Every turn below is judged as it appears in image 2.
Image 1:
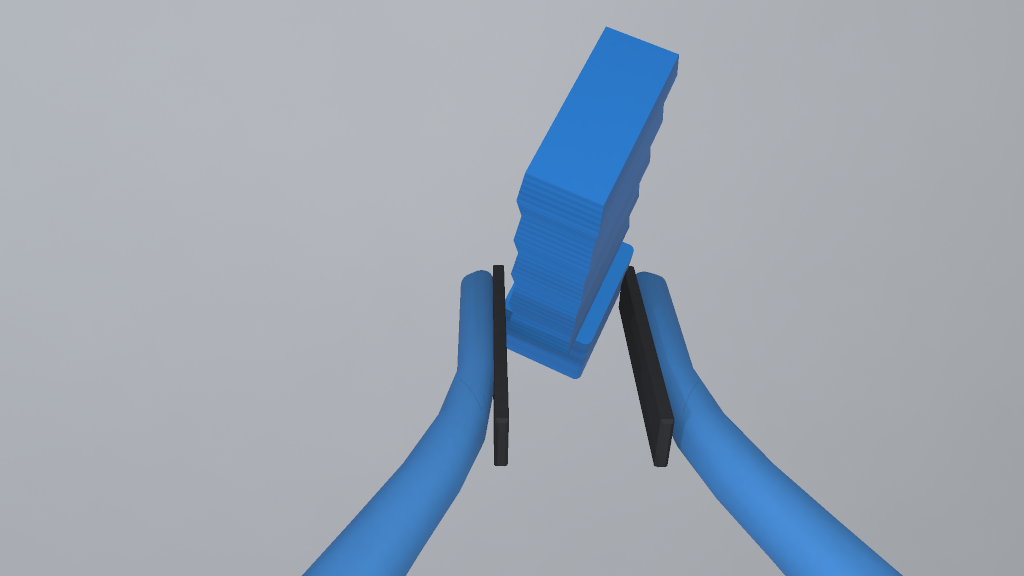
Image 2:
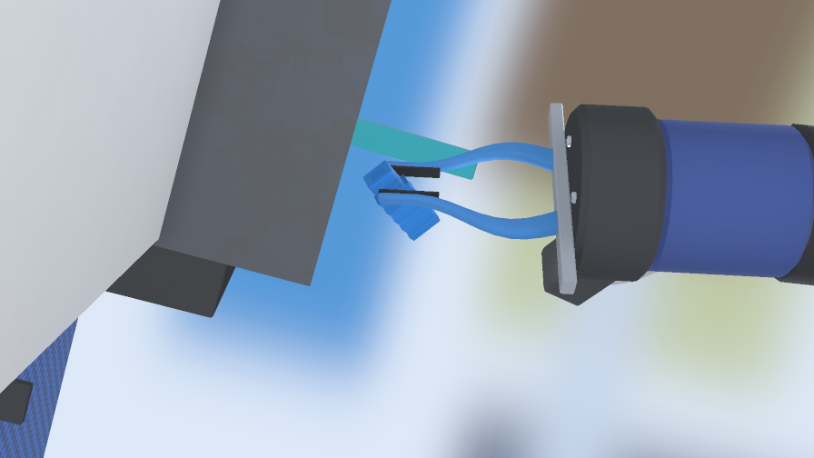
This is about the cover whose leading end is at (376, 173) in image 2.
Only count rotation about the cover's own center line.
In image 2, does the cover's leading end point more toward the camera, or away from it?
Toward

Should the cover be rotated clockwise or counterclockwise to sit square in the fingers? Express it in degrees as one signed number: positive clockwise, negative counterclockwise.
26

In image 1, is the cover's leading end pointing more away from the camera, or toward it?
Away
